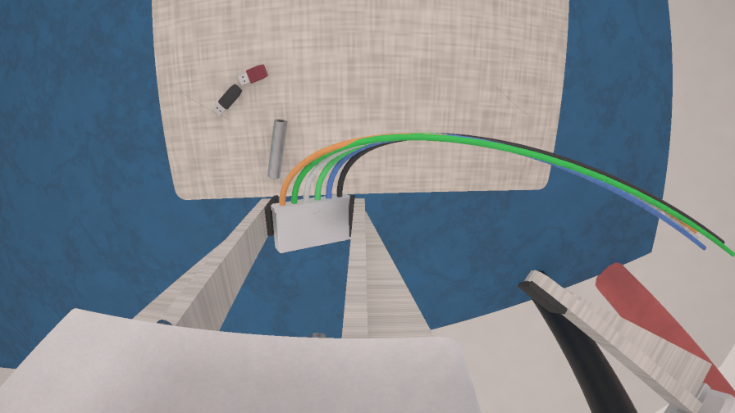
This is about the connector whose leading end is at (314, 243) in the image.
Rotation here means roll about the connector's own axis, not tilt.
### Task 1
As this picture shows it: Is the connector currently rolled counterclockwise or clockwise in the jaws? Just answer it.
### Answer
Counterclockwise
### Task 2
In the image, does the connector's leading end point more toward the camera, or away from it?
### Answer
Away
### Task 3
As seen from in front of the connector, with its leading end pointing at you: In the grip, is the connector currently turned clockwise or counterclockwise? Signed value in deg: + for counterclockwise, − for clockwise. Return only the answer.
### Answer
-30.3
